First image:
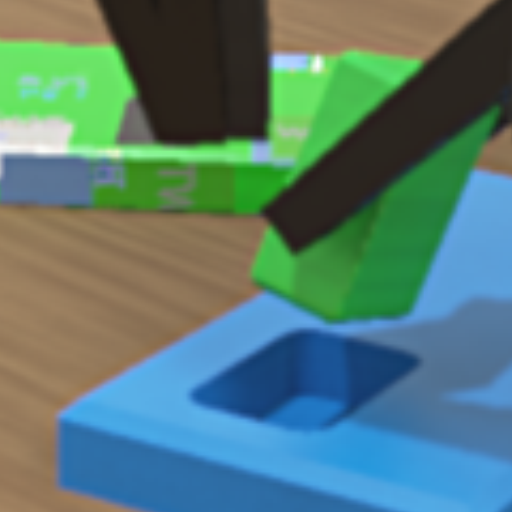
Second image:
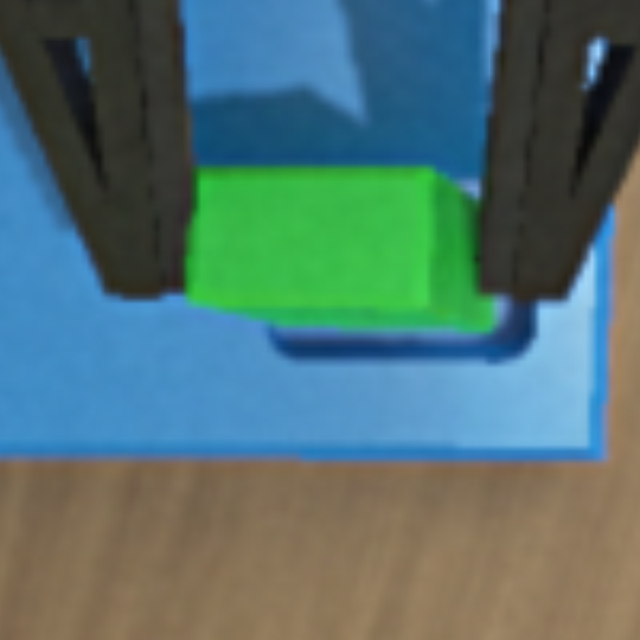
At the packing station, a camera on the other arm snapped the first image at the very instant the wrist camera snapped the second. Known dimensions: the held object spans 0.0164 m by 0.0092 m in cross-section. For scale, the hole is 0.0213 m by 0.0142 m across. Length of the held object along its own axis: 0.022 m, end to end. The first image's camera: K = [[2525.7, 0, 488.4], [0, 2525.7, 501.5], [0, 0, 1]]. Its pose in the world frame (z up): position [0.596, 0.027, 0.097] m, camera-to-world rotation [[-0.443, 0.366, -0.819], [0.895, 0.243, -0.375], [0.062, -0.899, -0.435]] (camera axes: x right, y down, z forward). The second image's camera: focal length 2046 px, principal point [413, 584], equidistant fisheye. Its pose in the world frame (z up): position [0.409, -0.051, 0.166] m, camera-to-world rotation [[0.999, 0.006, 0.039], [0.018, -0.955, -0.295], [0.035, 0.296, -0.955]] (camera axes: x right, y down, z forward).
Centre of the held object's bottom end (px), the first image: [329, 303]
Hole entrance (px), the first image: [307, 378]
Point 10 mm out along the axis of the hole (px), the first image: [310, 272]
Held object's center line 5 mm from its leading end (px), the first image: [351, 251]
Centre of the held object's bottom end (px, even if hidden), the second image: [391, 268]
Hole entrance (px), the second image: [402, 272]
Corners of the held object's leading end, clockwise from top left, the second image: [296, 214], [493, 216], [489, 324], [291, 319]
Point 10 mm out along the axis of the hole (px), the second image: [406, 293]
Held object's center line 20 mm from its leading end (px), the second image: [311, 237]
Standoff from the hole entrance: 7 mm
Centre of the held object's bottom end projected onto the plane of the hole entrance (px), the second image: [389, 254]
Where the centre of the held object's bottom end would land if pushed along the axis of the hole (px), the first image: [326, 377]
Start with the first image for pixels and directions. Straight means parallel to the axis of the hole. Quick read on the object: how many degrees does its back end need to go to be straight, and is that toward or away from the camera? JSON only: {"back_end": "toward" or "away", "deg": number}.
{"back_end": "toward", "deg": 8}
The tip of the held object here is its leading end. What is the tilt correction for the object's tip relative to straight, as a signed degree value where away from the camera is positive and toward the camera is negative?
+8°
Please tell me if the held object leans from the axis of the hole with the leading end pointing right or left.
Left
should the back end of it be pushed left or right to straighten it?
left
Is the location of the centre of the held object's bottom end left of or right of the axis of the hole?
Right
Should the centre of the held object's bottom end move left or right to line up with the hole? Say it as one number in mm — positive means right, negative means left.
-2
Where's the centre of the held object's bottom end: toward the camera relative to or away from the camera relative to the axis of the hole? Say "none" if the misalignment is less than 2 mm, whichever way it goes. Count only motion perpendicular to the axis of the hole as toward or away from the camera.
none
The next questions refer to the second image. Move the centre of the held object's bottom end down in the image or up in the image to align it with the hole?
Down
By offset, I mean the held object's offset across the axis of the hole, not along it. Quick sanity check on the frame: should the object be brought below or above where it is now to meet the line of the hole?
Below
